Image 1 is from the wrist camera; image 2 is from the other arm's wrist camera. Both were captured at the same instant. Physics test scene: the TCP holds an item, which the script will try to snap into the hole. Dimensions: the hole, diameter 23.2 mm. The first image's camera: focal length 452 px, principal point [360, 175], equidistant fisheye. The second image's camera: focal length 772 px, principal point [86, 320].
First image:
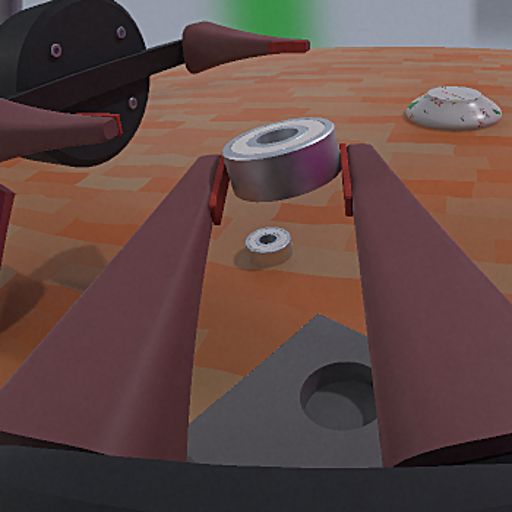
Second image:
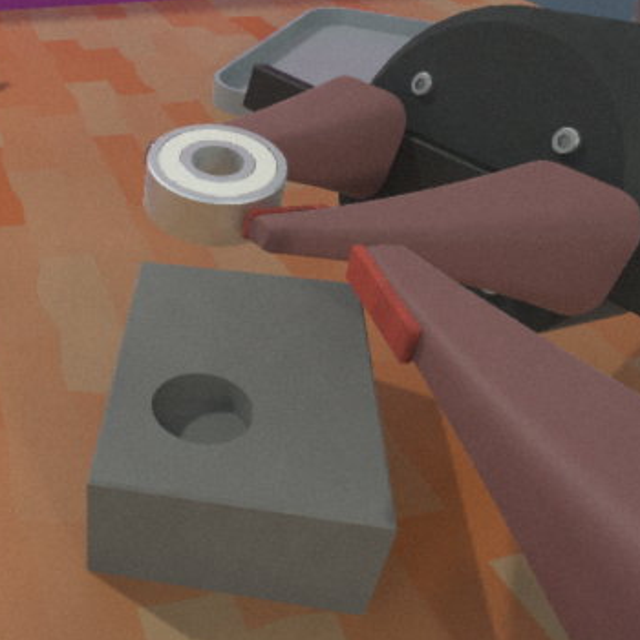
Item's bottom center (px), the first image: [287, 175]

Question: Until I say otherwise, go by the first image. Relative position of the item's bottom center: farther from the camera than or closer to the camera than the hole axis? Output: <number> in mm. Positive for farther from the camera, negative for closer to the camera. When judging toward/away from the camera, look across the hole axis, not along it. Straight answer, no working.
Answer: 10.4

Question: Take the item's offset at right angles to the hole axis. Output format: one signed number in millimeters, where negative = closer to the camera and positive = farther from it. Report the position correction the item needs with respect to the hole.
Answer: -10.4
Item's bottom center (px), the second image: [210, 203]
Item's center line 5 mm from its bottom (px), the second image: [214, 179]
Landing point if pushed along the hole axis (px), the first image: [316, 368]

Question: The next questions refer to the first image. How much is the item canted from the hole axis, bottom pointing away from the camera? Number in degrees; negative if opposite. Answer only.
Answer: -4

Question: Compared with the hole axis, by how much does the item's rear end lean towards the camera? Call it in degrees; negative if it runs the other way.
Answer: -4
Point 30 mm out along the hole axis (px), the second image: [215, 301]

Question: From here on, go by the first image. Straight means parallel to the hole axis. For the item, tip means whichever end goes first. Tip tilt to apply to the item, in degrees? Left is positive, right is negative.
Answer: +7°

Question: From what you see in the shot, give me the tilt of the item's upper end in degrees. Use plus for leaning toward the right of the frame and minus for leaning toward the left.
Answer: -7°

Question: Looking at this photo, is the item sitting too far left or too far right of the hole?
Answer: It's sitting too far left.

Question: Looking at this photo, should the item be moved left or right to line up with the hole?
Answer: It should be moved right.
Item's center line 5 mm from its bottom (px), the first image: [281, 153]
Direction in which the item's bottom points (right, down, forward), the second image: [-0.01, 0.70, 0.71]
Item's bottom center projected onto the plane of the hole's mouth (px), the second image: [184, 442]
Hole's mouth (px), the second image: [202, 407]
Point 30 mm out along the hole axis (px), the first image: [334, 312]
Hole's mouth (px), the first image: [343, 394]

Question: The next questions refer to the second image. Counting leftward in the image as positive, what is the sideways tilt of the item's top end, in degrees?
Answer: -2°

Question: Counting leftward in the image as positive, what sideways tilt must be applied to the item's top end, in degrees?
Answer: 2°
